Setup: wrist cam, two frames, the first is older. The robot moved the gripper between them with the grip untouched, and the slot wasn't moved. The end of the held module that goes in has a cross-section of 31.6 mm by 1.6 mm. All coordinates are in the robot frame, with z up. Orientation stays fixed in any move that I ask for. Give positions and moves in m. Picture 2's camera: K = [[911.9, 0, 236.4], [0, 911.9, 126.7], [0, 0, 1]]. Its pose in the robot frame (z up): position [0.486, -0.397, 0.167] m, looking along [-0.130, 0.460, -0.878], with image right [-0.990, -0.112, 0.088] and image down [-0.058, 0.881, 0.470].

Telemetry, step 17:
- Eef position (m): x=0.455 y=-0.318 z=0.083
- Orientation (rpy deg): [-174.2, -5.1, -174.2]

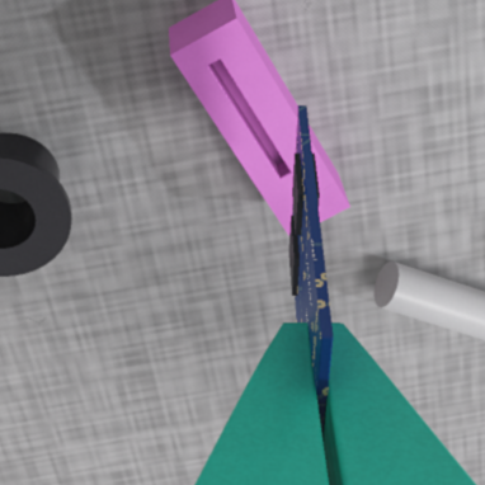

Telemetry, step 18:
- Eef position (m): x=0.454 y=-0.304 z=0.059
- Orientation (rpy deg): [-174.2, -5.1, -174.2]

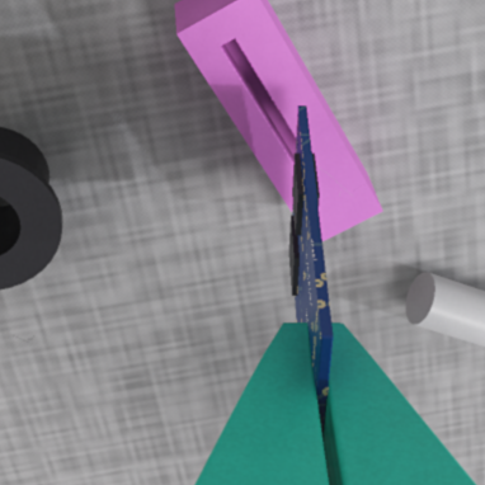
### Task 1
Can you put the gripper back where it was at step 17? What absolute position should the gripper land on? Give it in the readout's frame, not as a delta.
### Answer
x=0.455 y=-0.318 z=0.083
